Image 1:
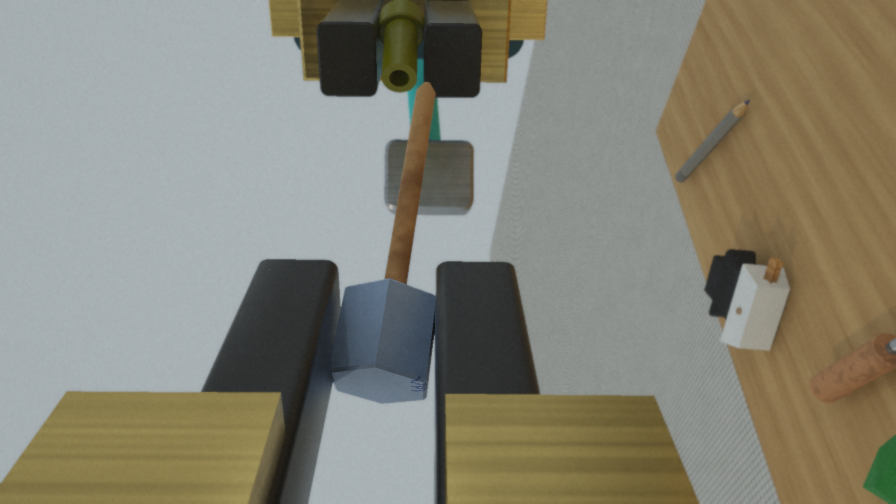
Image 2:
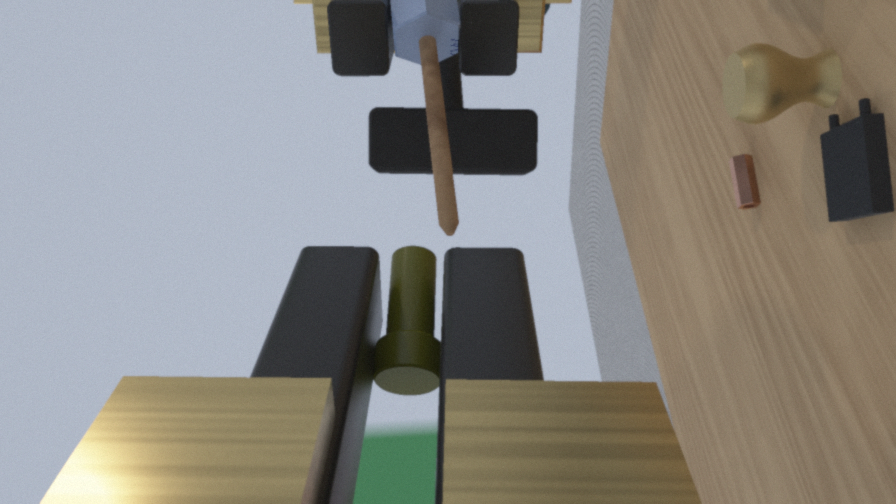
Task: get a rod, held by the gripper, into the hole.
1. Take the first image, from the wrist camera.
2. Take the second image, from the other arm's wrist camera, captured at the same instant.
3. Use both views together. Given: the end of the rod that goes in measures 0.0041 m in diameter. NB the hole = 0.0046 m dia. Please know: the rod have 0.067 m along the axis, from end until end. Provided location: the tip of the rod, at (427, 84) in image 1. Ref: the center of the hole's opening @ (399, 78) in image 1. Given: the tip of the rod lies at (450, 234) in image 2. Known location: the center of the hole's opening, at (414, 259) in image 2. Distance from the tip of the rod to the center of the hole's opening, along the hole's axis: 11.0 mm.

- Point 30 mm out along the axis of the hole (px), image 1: (395, 171)
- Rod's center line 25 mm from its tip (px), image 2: (438, 132)
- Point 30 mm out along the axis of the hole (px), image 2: (420, 140)
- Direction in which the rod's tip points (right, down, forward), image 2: [0.10, 0.88, -0.47]
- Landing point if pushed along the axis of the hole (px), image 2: (449, 280)
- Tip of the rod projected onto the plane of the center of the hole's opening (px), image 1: (427, 53)
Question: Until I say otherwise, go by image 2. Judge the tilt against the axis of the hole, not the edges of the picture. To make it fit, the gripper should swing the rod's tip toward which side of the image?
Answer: Left
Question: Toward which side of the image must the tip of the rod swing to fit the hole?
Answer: Left
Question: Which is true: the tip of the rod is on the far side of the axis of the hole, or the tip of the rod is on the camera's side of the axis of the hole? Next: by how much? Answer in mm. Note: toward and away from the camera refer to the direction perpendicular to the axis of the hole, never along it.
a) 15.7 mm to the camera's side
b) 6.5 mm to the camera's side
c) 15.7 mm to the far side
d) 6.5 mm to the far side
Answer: d
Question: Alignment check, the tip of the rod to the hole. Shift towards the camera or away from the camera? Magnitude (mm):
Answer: Towards, 6.5 mm
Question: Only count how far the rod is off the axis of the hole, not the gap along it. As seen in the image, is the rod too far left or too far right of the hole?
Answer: Too far right
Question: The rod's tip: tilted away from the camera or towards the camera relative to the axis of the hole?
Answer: Away
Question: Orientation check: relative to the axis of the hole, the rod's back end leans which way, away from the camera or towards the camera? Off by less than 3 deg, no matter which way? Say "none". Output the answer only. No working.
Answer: Towards
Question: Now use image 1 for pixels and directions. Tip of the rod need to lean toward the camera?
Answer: No
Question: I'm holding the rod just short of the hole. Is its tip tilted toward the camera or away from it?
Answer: Toward the camera.
